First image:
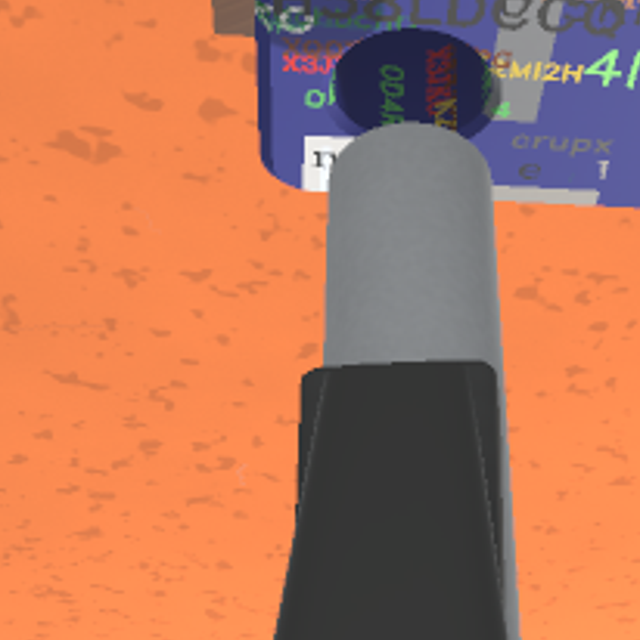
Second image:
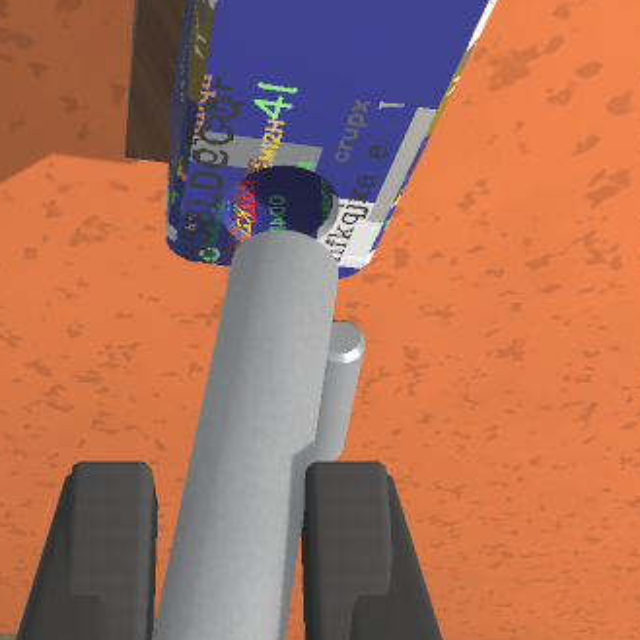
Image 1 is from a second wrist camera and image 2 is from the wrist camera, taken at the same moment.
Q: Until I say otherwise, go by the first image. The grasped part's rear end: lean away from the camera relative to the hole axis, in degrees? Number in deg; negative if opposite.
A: -10

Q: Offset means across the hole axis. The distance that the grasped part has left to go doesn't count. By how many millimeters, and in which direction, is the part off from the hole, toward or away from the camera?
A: 1 mm away from the camera

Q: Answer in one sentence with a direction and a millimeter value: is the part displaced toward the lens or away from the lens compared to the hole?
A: It is displaced 1 mm away from the lens.

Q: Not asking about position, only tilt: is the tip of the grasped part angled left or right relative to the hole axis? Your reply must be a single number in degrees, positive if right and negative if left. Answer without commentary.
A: -1

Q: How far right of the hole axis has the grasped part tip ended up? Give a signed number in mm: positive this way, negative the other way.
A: 0
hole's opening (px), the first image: [411, 94]
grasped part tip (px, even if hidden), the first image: [409, 173]
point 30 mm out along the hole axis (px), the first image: [410, 407]
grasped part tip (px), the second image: [287, 259]
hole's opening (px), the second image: [280, 210]
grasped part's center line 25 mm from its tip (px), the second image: [256, 429]
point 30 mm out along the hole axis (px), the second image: [286, 414]
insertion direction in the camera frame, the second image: [0.00, -0.92, 0.39]
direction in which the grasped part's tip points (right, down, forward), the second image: [0.17, -0.89, 0.41]
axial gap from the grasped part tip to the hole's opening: 8 mm
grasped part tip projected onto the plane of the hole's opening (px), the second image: [285, 212]
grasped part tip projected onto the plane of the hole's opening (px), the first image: [410, 100]

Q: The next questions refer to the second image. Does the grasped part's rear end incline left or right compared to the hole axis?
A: left

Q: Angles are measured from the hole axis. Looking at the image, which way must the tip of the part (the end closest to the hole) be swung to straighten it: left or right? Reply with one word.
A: left
